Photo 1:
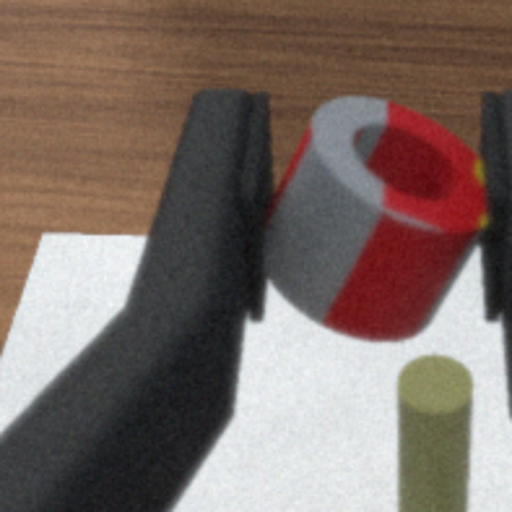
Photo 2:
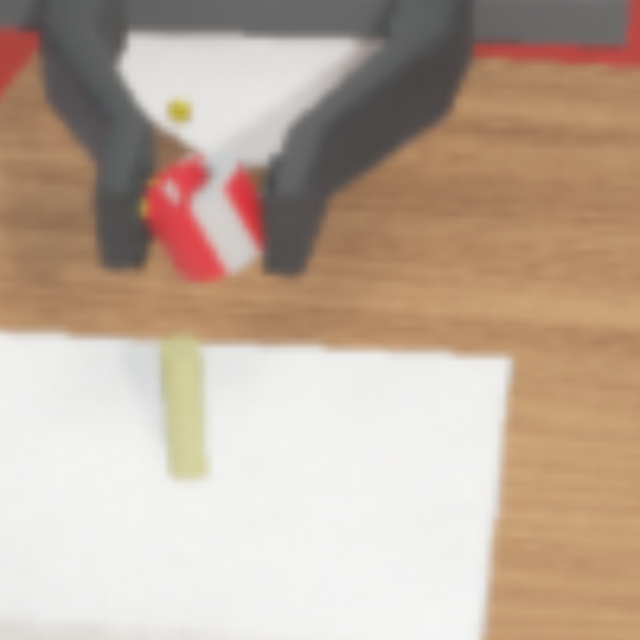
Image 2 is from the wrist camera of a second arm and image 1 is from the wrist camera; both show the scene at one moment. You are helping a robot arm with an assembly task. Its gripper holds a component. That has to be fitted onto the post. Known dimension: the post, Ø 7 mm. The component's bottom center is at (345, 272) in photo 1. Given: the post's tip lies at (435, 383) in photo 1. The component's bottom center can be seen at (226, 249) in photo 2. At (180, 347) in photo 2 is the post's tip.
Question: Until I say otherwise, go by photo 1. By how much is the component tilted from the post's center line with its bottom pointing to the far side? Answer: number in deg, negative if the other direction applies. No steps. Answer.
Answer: -6

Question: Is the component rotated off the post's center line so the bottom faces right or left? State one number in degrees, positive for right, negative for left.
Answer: -25

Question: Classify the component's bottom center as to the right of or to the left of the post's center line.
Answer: Left

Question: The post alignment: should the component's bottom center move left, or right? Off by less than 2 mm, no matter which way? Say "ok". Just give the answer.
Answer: Right

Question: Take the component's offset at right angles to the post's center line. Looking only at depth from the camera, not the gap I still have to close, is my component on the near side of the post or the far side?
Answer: It's on the near side.

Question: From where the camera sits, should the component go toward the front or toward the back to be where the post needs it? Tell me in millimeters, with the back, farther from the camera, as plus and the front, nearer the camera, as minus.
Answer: +1.8 mm
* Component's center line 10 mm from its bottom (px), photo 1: (394, 182)
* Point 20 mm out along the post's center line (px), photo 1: (438, 219)
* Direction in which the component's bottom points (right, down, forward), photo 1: [-0.42, 0.79, 0.44]
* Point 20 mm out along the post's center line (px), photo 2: (171, 227)
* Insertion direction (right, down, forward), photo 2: [-0.02, 0.79, 0.62]
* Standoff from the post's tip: 15.7 mm
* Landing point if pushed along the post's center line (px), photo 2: (231, 343)
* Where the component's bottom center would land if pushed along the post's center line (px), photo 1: (349, 399)

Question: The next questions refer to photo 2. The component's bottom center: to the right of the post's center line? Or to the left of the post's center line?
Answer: Right

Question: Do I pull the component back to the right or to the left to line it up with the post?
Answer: left
